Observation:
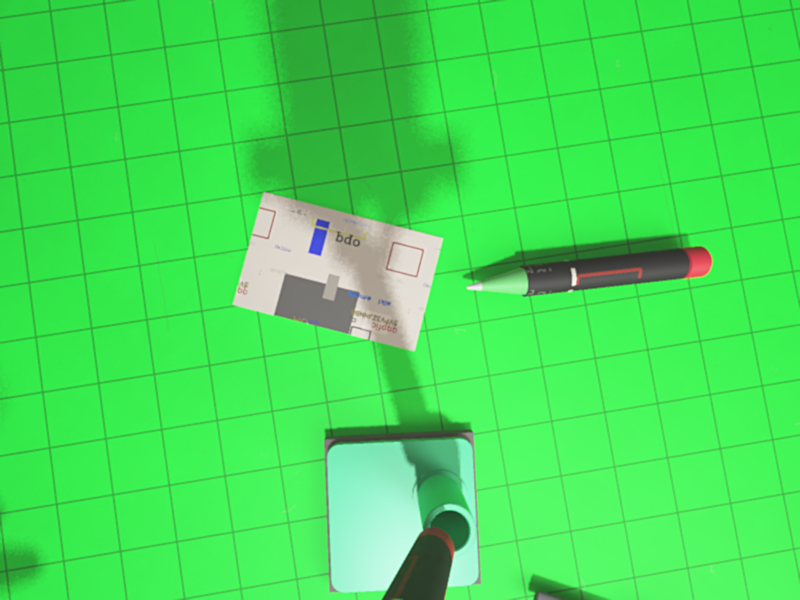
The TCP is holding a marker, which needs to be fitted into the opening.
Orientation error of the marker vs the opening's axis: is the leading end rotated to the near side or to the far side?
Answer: far side
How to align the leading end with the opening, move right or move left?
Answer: right
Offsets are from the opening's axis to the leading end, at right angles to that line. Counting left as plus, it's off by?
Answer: 7 mm
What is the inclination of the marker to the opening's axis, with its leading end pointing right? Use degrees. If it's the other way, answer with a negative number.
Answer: 10
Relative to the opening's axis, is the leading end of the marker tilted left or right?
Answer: right
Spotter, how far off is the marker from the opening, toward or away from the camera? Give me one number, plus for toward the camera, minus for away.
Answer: -3 mm
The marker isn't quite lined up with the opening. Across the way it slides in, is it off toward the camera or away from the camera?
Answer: away
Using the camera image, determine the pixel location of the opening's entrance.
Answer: (449, 530)
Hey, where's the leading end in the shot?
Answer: (434, 548)
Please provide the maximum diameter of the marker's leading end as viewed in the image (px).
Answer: 40 px
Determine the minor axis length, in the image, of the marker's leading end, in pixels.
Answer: 33 px
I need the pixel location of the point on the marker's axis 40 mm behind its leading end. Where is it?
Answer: (416, 596)
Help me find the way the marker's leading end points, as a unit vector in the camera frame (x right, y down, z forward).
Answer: [0.22, 0.29, 0.93]
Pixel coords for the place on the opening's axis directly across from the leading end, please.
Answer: (451, 536)
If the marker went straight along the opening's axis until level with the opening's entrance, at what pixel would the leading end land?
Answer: (433, 543)
